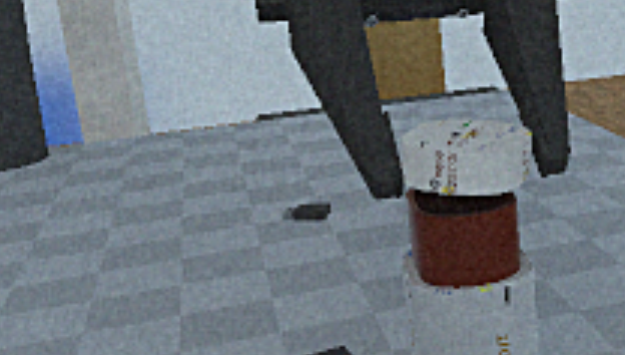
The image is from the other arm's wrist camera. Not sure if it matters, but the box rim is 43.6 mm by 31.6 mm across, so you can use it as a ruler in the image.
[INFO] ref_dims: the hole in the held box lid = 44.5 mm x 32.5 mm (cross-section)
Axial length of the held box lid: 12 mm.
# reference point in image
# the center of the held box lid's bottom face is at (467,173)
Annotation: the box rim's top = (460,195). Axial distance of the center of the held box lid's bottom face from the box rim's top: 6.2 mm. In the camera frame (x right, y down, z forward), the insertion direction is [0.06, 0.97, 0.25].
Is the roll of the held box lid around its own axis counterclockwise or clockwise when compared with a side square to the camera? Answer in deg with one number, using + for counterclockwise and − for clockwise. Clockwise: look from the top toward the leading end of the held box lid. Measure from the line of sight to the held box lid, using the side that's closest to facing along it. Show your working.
Across its leading end, its midline runs from (410,168) to (525,179)
Square to the camera, that would run from (407,171) to (526,176)
So it's rolled about 13° clockwise
So: -13
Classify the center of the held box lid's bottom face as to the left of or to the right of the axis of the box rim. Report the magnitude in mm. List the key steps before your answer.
Leading end at (467,173), box rim at (460,195)
Gap along the axis ≈ 6.2 mm
Pushed straight on, it lands at (469,193)
Its miss has a component of 9.0 px right
Scale that way ≈ 3.25 px/mm
Offset = 9.0 / 3.25 = 2.8 mm
So: 2.8 mm right
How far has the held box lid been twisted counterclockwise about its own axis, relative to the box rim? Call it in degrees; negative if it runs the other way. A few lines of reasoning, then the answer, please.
Across its leading end, its midline runs from (410,168) to (525,179)
Matched to the box rim, that would run from (408,174) to (524,173)
So it's rolled about 24° clockwise
So: -24
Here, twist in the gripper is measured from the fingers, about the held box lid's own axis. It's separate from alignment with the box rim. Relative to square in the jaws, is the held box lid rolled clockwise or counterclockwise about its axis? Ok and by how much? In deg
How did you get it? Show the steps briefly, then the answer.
Across its leading end, its midline runs from (410,168) to (525,179)
Square in the fingers, that would run from (408,175) to (524,172)
So it's rolled about 26° clockwise
So: 26° clockwise
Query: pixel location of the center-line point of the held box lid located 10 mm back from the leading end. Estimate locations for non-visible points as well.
(468,142)
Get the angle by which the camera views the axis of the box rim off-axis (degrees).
73
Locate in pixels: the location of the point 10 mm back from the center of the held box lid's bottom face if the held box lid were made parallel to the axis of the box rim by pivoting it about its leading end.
(464,142)
